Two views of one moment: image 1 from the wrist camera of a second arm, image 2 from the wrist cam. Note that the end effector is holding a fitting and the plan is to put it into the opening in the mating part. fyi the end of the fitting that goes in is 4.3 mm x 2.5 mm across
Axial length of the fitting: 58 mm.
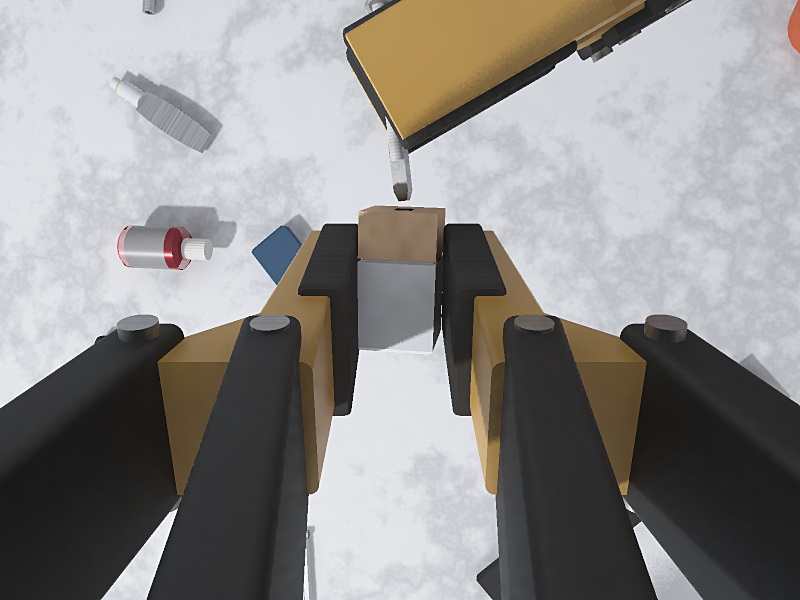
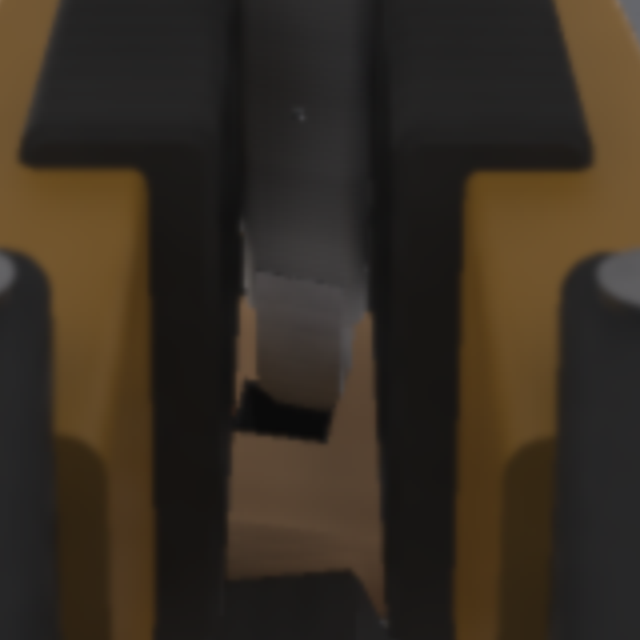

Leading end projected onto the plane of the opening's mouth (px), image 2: (307, 410)
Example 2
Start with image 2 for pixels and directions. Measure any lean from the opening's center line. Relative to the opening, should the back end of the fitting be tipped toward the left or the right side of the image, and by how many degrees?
Toward the left side, 6 degrees
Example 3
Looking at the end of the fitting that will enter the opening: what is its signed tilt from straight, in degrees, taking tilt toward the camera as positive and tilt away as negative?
7°
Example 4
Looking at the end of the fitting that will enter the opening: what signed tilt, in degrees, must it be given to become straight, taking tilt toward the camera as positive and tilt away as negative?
-7°
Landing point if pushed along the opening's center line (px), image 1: (404, 209)
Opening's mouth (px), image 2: (285, 410)
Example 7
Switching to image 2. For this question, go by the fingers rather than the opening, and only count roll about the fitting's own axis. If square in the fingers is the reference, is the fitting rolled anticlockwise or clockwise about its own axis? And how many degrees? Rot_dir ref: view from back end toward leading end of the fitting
Clockwise, 14°
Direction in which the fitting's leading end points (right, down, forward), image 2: [0.00, 0.71, 0.70]
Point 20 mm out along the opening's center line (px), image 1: (407, 90)
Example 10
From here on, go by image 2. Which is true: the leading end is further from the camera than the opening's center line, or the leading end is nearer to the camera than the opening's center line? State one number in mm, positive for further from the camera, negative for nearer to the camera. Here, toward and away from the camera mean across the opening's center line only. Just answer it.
0
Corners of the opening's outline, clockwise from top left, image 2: (247, 383), (333, 393), (323, 439), (236, 428)
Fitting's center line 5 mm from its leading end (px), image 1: (401, 172)
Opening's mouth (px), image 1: (404, 209)
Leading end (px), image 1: (404, 200)
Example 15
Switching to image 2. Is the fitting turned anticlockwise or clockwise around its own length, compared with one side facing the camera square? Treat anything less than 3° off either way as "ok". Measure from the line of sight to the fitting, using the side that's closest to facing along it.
Clockwise
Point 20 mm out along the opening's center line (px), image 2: (247, 176)
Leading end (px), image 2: (304, 394)
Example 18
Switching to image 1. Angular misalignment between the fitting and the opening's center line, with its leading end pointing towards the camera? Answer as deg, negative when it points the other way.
4
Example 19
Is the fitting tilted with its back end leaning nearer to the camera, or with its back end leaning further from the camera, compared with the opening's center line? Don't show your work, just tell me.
Further
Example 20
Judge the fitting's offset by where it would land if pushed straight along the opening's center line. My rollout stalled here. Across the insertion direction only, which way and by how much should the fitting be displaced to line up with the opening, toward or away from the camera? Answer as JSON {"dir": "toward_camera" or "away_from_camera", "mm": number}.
{"dir": "toward_camera", "mm": 1}
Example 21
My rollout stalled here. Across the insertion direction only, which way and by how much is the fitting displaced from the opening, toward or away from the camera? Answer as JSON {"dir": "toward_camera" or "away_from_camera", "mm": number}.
{"dir": "away_from_camera", "mm": 1}
